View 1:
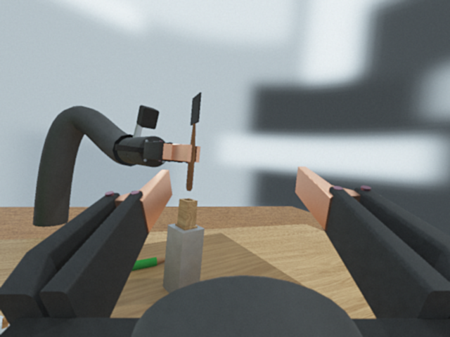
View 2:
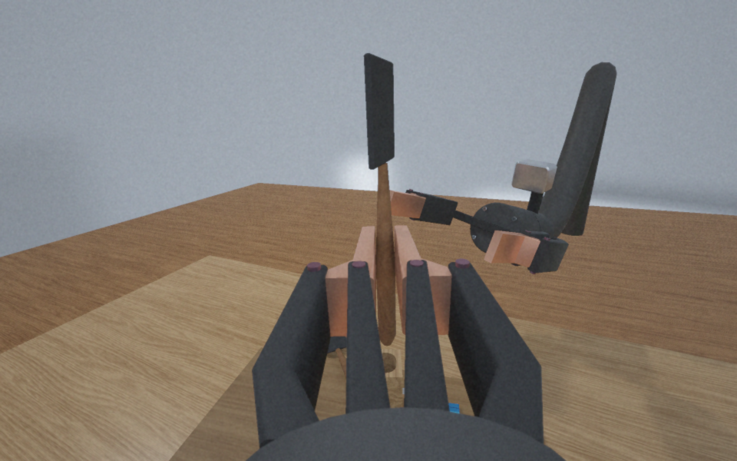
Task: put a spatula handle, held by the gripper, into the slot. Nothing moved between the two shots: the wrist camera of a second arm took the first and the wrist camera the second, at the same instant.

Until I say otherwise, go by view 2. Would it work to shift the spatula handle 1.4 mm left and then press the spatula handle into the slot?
No. Twist the spatula handle 17 degrees counterclockwise, as seen from its rear end. Then make that move, and guide it straight in.

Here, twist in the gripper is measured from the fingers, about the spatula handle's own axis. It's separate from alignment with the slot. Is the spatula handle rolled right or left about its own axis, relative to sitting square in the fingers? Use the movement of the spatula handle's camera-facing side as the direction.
left
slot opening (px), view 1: [188, 199]
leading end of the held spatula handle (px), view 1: [188, 190]
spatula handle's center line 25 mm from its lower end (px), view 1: [190, 173]
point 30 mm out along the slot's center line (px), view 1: [190, 178]
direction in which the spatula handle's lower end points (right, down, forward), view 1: [-0.08, 1.00, 0.02]
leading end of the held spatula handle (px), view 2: [387, 341]
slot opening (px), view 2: [385, 362]
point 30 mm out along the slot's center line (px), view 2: [384, 315]
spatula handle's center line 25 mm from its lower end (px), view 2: [386, 301]
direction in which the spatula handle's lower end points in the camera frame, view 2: [0.04, 0.93, 0.36]
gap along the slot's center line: 12.9 mm
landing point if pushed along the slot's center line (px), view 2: [388, 360]
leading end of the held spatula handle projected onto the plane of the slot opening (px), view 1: [188, 199]

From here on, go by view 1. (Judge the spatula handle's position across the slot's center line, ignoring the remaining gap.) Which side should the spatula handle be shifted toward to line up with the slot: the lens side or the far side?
the far side

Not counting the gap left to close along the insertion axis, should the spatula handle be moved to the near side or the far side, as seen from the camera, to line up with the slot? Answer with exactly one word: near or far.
far
